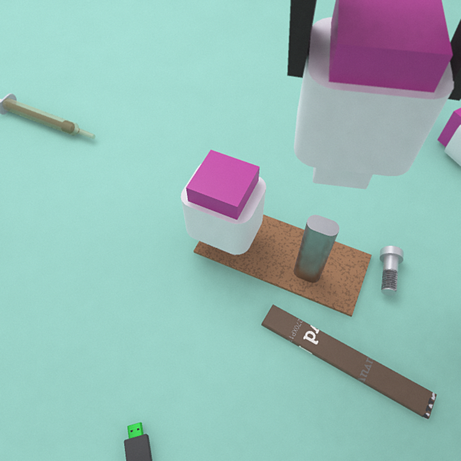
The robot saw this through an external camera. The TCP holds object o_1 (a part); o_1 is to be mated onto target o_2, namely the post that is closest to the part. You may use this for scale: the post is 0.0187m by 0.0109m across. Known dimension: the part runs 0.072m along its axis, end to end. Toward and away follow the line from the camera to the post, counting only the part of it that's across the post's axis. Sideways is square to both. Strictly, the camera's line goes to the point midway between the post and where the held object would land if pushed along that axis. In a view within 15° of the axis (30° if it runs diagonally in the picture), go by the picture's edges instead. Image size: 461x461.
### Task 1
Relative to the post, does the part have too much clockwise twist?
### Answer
No.
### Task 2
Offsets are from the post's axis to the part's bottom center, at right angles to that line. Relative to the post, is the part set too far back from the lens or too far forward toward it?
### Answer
Too far forward toward the lens, 9.4 mm.
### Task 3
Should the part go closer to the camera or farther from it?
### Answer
Farther
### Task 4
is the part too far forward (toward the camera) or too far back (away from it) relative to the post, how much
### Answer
too far forward, 9.4 mm
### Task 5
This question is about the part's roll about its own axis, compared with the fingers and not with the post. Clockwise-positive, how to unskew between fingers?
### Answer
+4°
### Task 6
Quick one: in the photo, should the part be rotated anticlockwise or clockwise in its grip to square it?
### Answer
It should be rotated clockwise in its grip.
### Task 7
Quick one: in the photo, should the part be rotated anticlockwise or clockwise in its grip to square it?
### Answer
It should be rotated clockwise in its grip.
